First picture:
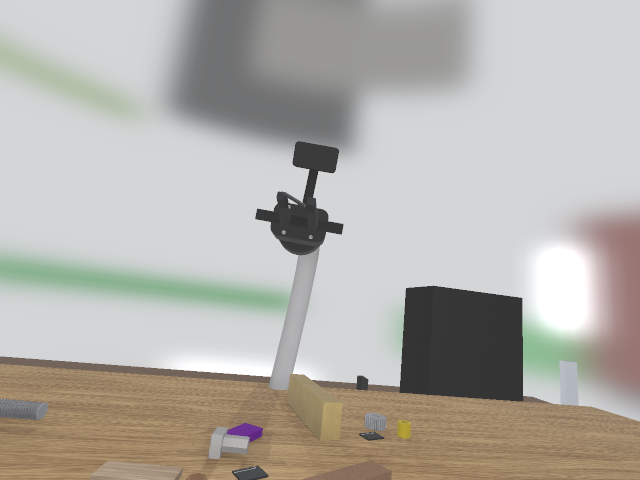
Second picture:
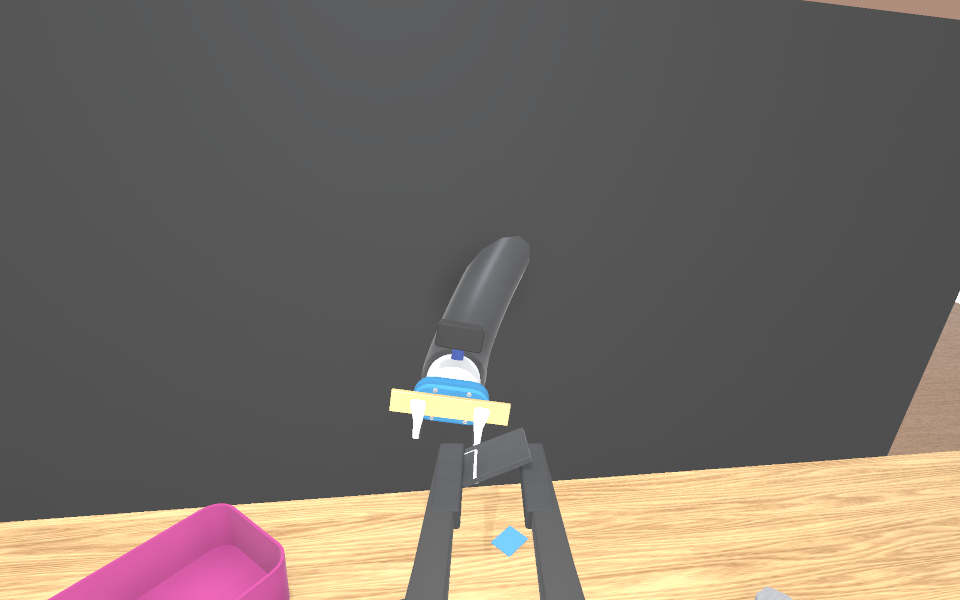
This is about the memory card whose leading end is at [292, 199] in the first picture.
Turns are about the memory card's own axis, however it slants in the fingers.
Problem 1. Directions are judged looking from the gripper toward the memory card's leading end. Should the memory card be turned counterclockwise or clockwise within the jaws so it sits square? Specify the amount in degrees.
Clockwise, 21°
